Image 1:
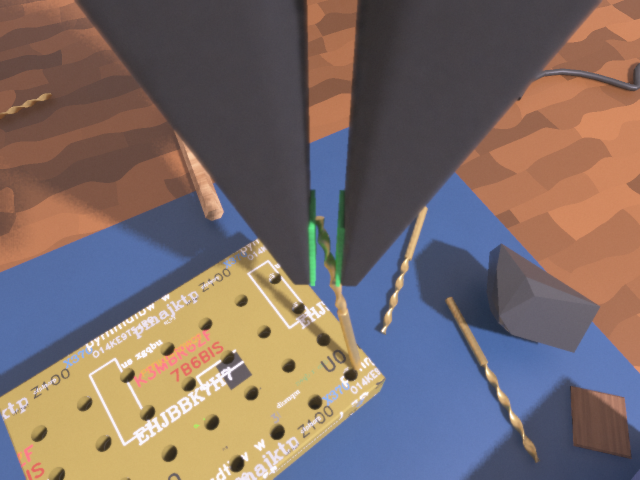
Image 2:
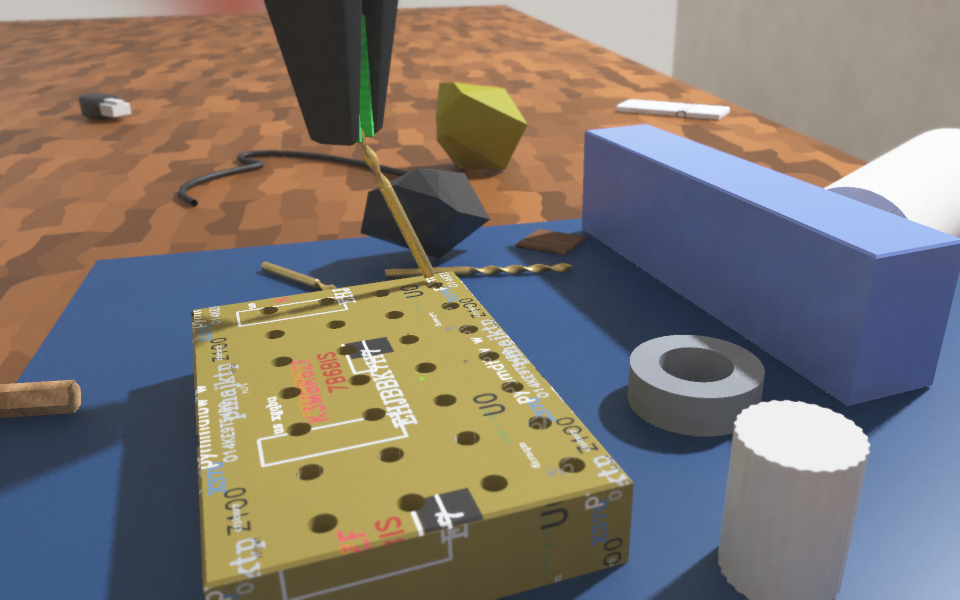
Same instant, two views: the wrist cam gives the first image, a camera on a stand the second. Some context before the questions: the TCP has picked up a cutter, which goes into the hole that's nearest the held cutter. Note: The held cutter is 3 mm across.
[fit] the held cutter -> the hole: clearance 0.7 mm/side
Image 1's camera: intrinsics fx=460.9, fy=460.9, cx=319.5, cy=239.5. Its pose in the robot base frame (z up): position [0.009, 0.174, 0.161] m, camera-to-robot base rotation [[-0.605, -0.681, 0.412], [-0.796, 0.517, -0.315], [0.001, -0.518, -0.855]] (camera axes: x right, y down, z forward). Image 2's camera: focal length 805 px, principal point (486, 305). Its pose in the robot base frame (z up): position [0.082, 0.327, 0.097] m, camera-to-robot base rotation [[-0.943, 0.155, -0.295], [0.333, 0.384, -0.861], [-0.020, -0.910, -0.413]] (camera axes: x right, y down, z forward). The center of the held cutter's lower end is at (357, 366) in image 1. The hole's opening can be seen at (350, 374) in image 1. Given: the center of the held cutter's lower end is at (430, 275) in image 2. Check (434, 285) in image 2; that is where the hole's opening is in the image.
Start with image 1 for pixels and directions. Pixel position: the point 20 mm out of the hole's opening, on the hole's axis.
(354, 354)
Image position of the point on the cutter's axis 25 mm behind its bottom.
(343, 314)
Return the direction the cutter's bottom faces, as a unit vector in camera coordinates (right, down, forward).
[0.20, 0.75, 0.63]
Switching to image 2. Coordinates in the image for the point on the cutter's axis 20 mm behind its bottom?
(396, 209)
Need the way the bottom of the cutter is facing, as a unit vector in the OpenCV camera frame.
[0.38, 0.80, 0.47]
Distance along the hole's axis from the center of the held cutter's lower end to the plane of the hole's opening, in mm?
1.6 mm
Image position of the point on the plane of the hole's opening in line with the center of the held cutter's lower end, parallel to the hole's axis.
(430, 281)
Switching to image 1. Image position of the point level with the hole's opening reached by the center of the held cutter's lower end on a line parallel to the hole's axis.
(356, 367)
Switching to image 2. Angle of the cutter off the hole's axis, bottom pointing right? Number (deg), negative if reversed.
21.5
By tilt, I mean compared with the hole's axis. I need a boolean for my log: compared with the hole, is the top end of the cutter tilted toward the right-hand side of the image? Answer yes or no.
no
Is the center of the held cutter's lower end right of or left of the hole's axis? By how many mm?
1.0 mm left
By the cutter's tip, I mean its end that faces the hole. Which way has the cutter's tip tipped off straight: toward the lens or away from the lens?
Away from the lens, by 4.2°.
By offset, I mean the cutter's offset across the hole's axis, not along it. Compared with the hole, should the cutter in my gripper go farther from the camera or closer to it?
It should go closer to the camera.
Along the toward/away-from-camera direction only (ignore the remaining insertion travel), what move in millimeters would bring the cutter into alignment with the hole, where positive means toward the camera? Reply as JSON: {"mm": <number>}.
{"mm": 2.5}
